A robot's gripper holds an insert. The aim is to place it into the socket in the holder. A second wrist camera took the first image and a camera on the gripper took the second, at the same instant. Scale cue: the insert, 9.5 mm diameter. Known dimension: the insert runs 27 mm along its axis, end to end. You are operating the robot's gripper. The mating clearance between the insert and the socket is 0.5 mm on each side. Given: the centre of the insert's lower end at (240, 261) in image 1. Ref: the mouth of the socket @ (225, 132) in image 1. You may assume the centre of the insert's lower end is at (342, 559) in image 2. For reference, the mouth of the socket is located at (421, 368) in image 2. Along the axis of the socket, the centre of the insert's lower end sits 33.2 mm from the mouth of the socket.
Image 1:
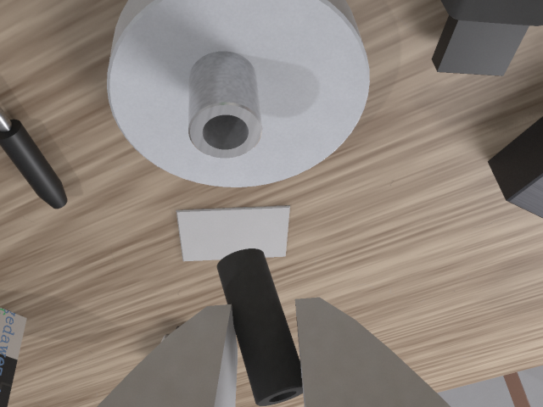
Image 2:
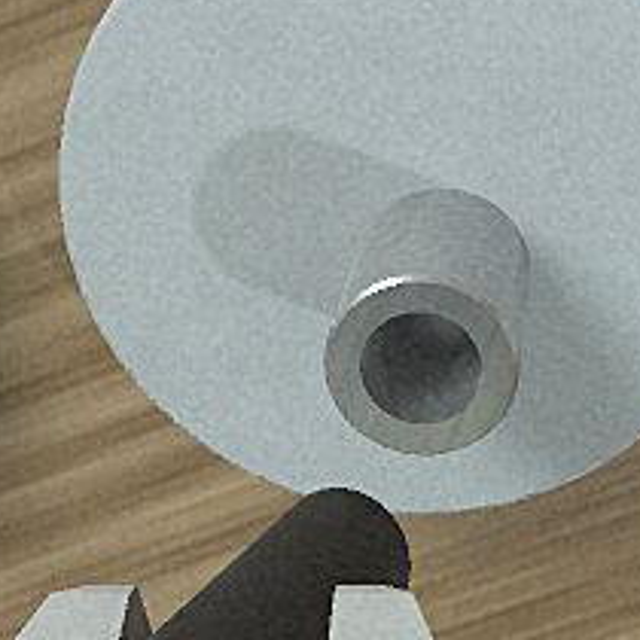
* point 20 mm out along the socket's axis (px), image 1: (228, 198)
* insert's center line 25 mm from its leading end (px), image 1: (279, 387)
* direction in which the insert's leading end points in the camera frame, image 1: [-0.29, -0.83, 0.48]
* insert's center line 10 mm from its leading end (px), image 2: (282, 622)
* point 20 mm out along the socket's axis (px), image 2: (390, 499)
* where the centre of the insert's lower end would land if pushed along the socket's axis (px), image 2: (404, 328)
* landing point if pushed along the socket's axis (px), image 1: (233, 144)
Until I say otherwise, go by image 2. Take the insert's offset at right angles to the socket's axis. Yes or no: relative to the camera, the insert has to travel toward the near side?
No
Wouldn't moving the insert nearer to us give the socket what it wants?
No
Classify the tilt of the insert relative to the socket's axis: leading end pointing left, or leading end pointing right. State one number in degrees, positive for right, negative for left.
14
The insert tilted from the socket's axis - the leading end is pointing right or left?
right
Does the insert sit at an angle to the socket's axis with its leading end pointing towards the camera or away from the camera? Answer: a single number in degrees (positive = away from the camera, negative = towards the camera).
9
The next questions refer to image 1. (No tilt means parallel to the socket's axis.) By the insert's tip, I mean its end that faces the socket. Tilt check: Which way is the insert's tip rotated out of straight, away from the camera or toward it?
The tip is rotated 11° toward the camera.
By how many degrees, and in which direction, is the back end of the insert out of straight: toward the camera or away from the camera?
11°, away from the camera
